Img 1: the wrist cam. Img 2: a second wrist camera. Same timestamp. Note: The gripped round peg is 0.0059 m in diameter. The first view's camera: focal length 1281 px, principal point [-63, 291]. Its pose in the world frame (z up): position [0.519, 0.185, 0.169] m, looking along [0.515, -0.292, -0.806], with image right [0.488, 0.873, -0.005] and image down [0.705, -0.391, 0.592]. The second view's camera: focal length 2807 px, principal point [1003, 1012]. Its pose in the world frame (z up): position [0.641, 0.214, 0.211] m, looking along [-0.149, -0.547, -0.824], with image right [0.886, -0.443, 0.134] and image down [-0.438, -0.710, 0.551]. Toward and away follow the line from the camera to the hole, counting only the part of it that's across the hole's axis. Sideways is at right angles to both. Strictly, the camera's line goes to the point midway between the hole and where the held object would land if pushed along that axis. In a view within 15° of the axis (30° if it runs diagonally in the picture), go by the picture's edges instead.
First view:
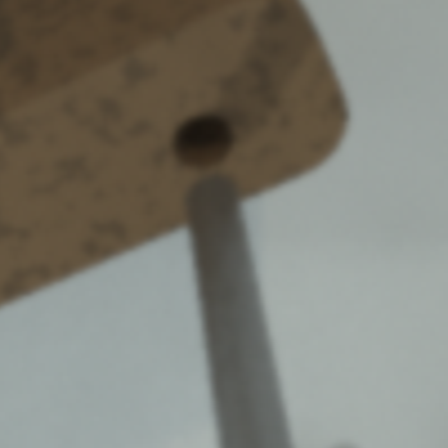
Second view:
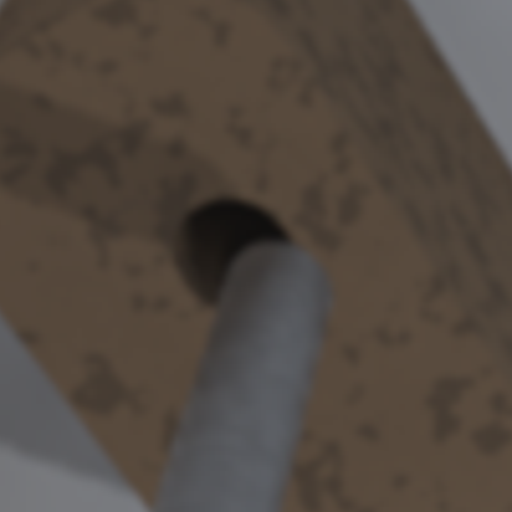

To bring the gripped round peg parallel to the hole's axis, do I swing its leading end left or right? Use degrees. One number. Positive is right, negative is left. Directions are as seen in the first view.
-4
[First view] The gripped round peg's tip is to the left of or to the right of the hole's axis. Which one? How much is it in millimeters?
0.9 mm left
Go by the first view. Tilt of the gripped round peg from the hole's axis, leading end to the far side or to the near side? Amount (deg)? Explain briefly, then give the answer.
Leading end at [211, 196]
30 mm back along its center line: [240, 358]
If it were straight, that would be at [267, 372]
The difference has a component of 19.8 px to the near side
At about 8.36 px/mm, that's 19.8 / 8.36 = 2.4 mm
Its tail end leans asin(2.4 / 30) = 5° that way, so its leading end points to the far side
Final answer: 5° to the far side
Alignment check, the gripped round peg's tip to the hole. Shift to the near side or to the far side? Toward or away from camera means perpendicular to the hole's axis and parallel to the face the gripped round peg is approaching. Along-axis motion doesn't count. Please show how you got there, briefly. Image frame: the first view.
The first view: leading end at [211, 196], hole at [202, 141]
The second view: leading end at [281, 286], hole at [234, 256]
Let g be the gap along the axis, d the offset away from the first view's camera, and s the offset to the right in the first view
s ≈ -0.9 mm
In the first view it looks 6.0 mm out along the axis: 0.52 g + 0.85 d = 6.0
In the second view it looks 0.8 mm out along the axis: 0.34 g - 0.63 d - 0.7 s = 0.8
Solving: g = 6.4 mm, d = 3.2 mm
Final answer: near side
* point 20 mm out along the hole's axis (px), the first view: [235, 241]
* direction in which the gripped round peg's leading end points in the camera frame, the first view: [0.09, -0.55, 0.83]
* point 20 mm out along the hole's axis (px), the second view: [200, 379]
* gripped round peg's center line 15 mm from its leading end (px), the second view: [247, 405]
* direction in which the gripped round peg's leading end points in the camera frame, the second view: [-0.08, -0.62, 0.78]
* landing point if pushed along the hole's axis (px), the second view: [289, 250]
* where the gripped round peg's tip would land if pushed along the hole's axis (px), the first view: [202, 166]
